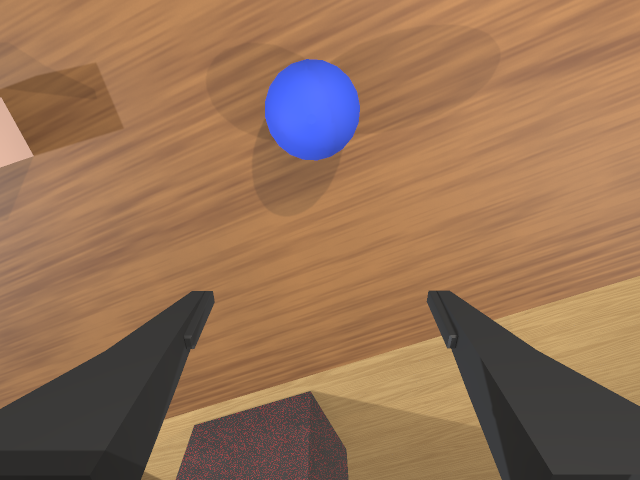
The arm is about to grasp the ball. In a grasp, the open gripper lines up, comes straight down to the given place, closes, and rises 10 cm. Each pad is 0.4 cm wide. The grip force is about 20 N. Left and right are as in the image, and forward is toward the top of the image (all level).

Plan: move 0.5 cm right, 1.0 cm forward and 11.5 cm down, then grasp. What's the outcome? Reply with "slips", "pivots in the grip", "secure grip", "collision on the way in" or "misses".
misses

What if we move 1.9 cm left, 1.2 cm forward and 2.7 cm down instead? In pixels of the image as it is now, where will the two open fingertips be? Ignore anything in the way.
(175, 224) and (356, 223)

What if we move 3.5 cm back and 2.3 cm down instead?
(241, 332) and (399, 332)

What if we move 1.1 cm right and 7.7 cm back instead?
(268, 453) and (428, 453)

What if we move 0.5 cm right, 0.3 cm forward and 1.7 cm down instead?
(240, 258) and (429, 258)

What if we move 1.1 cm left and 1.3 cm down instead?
(190, 273) and (382, 273)

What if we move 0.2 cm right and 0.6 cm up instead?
(215, 307) and (438, 307)

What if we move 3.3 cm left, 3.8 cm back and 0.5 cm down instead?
(141, 374) and (318, 373)
